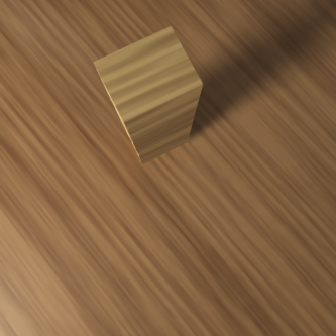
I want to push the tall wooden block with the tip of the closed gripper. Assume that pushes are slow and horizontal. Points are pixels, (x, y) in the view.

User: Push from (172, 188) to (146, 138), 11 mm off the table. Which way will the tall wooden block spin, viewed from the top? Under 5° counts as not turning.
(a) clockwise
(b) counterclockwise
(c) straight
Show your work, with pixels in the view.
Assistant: In the view, it goes mostly up.
The center of mass is at (153, 113). Projected to the push's height, it's at (155, 131).
The push's line passes left of the center of mass.
Pushing up, left of the center of mass, turns it clockwise.
Answer: a
